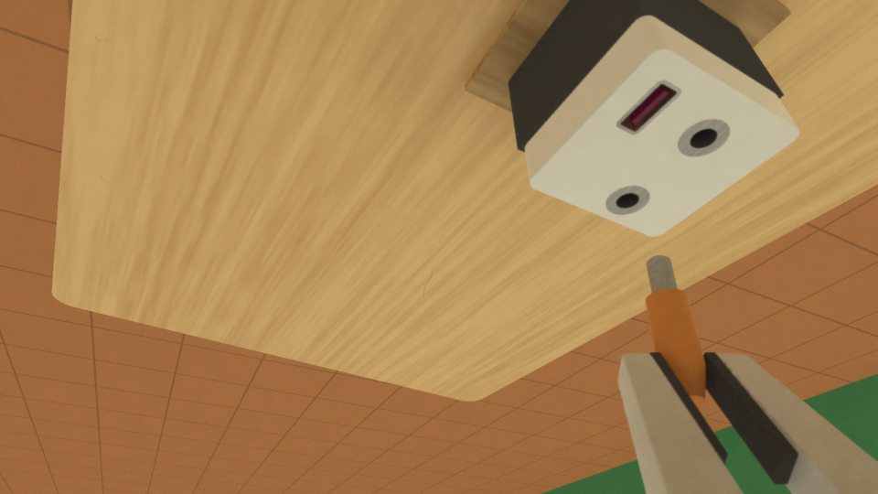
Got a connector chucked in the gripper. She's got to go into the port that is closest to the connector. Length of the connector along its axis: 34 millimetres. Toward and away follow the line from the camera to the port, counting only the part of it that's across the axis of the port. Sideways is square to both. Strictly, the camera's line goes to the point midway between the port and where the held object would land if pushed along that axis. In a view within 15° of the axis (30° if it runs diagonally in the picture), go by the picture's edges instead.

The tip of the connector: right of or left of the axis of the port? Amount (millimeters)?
Right, 2.6 mm
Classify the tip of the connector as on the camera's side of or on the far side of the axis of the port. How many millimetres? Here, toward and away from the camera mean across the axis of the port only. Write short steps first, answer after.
Leading end at (657, 260), port at (627, 200)
Gap along the axis ≈ 22.6 mm
Pushed straight in, it lands at (635, 190)
Its miss has a component of 7.4 px towards the camera
Scale that way ≈ 2.41 px/mm
Offset = 7.4 / 2.41 = 3.1 mm
=> Camera's side, 3.1 mm
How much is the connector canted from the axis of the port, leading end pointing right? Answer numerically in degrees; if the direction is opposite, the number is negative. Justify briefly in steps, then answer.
Leading end at (657, 260)
30 mm back along its center line: (684, 379)
If it were straight, that would be at (696, 380)
The difference has a component of 11.8 px left
At about 5.38 px/mm, that's 11.8 / 5.38 = 2.2 mm
Its rear end leans asin(2.2 / 30) = 4° that way, so its leading end points right
=> 4
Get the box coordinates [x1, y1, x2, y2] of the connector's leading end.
[649, 255, 666, 264]
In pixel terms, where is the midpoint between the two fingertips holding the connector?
(678, 364)
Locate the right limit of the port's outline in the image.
(639, 197)
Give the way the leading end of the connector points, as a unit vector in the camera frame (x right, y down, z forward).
[0.08, -0.78, 0.61]
